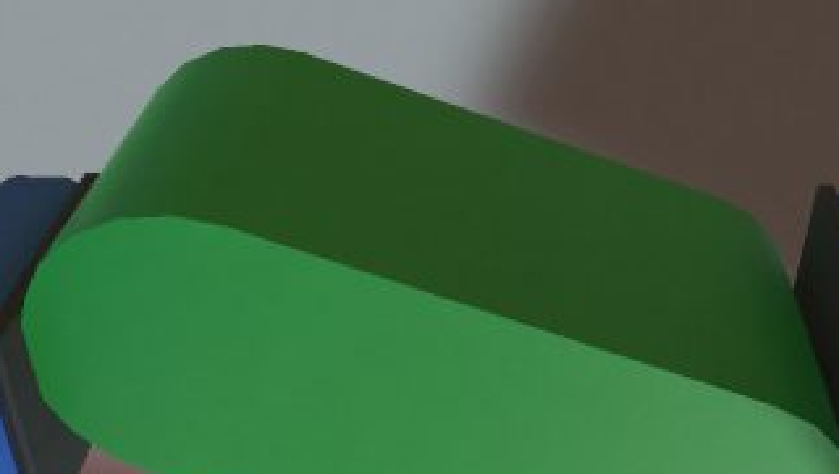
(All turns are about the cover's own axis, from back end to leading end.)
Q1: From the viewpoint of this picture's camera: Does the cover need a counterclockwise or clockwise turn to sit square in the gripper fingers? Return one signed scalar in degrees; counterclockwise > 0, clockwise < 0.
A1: +19.1

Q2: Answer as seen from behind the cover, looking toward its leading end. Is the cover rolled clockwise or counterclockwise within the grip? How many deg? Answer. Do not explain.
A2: clockwise, 19.1 deg

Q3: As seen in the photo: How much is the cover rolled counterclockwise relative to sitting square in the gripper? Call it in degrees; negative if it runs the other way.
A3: -19.1
